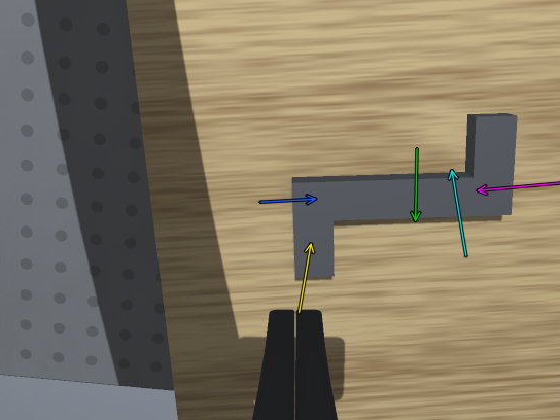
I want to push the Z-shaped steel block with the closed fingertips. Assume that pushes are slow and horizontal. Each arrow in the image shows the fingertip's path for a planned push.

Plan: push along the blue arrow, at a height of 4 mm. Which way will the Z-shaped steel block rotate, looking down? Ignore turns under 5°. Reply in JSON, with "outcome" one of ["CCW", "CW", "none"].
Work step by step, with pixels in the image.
The push goes from (260, 201) to (315, 199).
In the image, it goes mostly right.
The center of mass is at (400, 195).
The push's line passes through the center of mass.
Pushing right, through the center of mass, slides it with almost no turn.
Answer: {"outcome": "none"}
